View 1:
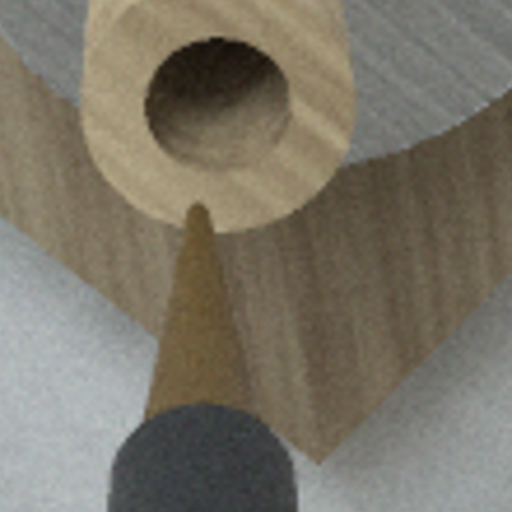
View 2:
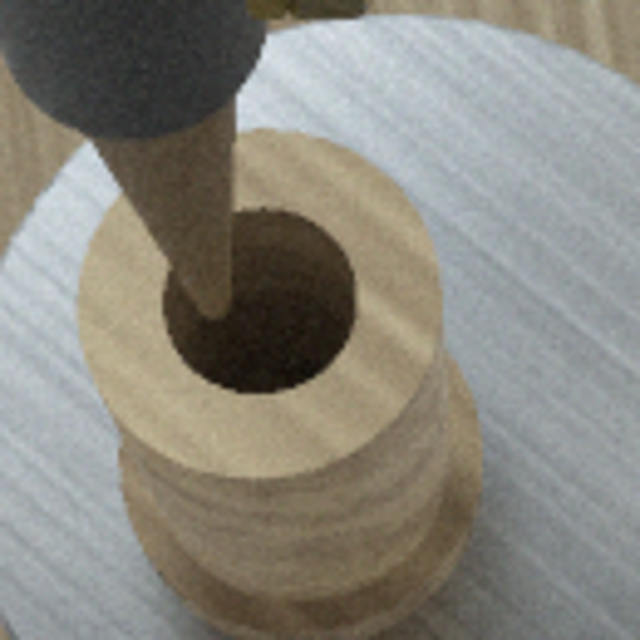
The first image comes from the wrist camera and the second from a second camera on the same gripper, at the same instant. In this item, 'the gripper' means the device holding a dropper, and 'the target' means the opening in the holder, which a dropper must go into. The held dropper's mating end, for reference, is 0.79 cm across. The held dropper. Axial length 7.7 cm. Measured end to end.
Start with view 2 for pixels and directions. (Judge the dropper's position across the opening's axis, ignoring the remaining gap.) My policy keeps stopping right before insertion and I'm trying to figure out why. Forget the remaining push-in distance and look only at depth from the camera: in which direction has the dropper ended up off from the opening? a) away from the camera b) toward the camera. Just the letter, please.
b

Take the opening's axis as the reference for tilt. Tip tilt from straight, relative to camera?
2° toward the camera.

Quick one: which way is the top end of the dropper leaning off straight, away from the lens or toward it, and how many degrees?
Away from the lens, 2°

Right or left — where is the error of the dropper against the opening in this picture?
Left
